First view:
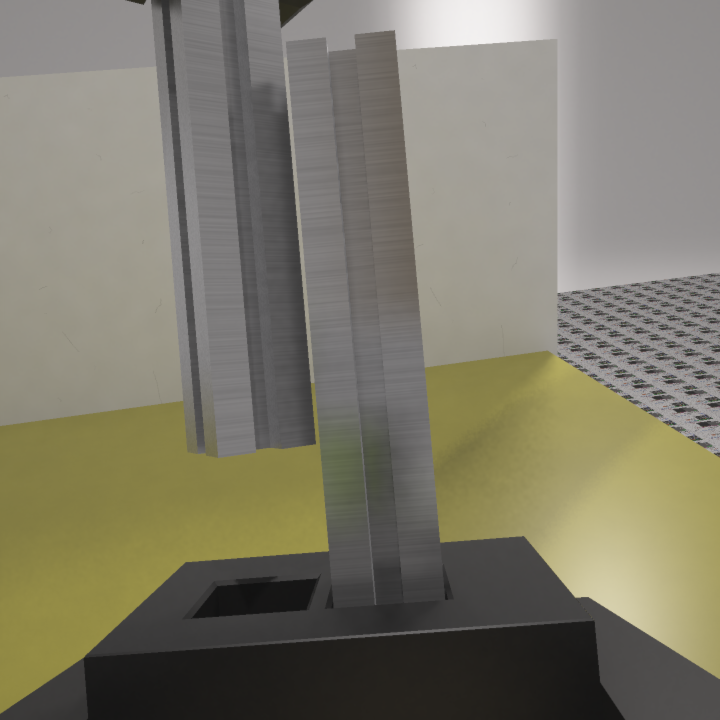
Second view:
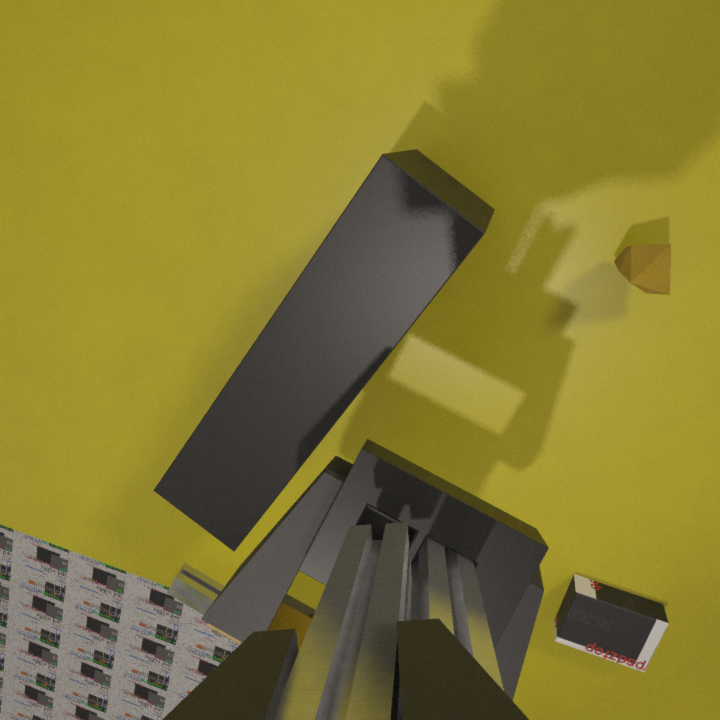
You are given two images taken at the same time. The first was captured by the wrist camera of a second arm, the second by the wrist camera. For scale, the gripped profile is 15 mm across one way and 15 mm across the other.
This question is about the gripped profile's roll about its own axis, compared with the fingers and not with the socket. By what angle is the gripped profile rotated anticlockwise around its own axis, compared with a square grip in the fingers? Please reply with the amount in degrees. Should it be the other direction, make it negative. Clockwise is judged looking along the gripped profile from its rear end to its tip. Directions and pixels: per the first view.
0
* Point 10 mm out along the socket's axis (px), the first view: [251, 525]
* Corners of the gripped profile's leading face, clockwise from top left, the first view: [187, 452], [276, 440], [316, 444], [218, 457]
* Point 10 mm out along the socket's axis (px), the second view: [377, 552]
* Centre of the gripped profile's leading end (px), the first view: [250, 448]

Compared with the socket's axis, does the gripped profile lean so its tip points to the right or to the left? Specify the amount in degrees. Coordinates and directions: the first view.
0°
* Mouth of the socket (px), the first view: [257, 594]
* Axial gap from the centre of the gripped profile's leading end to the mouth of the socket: 21 mm
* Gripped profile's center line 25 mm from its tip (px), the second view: [374, 585]

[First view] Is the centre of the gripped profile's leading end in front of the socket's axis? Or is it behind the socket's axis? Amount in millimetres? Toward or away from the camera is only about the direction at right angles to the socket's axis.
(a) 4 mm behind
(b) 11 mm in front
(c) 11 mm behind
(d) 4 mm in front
a

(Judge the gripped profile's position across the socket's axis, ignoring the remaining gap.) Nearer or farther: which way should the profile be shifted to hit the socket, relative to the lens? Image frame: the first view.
Nearer
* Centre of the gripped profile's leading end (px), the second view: [380, 552]

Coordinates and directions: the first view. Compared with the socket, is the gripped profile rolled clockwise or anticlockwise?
Anticlockwise

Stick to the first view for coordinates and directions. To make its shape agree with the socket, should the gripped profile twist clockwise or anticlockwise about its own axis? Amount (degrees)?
Clockwise, 32°
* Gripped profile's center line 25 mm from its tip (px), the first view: [236, 285]
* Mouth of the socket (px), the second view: [379, 542]
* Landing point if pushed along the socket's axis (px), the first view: [261, 586]
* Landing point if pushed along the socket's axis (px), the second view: [385, 531]
